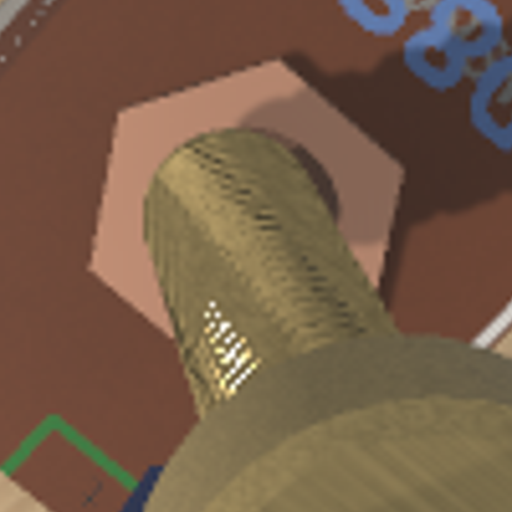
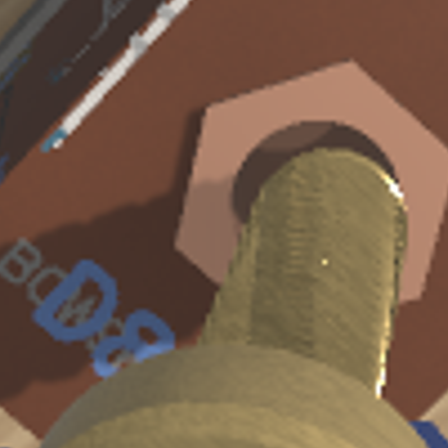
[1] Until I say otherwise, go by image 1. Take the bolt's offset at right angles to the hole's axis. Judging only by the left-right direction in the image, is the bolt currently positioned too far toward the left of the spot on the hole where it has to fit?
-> Yes

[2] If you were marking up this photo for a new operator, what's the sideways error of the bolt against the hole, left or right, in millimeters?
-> Left, 1.7 mm

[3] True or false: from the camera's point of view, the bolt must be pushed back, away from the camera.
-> True

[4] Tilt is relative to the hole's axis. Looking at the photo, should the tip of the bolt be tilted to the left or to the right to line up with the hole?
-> To the right.

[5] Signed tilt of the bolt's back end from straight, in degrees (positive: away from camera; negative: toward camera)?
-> -2°

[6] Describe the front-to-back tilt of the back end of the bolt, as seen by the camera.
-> Leaning toward the camera
